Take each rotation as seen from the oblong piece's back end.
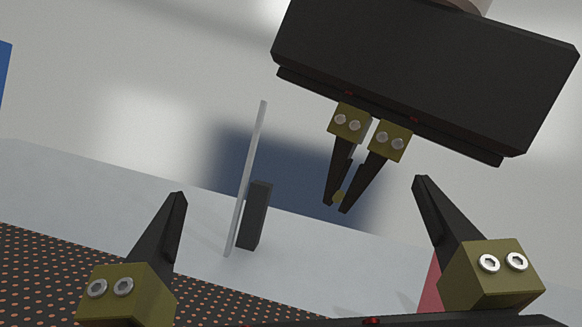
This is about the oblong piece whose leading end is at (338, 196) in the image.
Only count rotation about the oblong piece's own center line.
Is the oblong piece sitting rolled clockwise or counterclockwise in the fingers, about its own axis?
counterclockwise
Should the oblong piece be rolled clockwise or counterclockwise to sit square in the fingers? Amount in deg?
clockwise, 11°
